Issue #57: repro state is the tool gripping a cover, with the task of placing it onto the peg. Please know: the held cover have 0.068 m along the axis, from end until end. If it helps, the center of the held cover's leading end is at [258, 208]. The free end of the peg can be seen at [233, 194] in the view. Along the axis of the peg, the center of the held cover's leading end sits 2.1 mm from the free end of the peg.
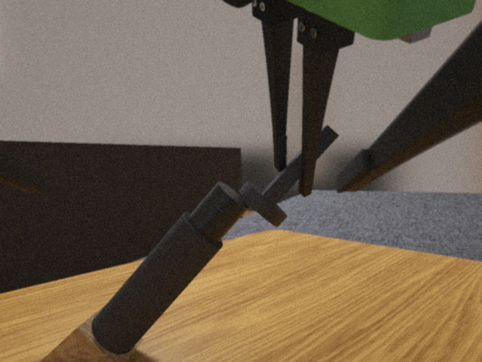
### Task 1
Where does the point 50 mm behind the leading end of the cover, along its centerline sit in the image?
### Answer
[310, 152]

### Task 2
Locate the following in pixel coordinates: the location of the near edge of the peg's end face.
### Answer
[230, 197]

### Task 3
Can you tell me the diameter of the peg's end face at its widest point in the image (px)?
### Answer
40 px

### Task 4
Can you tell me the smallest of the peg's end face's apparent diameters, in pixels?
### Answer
7 px

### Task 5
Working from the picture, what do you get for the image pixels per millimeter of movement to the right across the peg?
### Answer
1.6

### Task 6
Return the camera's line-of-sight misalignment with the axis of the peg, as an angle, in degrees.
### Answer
80°

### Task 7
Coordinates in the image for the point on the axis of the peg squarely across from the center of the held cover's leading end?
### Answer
[235, 192]

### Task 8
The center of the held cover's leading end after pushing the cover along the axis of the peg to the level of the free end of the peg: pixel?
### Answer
[256, 211]

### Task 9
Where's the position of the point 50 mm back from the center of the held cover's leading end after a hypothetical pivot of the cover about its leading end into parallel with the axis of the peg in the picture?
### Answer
[309, 151]

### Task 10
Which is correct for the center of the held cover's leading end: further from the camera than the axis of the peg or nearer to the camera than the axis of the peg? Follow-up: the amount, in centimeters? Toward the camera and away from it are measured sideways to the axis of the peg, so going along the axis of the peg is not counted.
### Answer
Unclear from this view: probably between 0.40 cm further and 1.90 cm further. I'd look again from closer, or from another side.

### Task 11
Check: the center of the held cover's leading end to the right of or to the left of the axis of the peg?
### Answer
right

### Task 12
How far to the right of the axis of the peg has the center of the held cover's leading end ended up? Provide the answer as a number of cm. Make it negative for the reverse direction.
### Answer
1.80
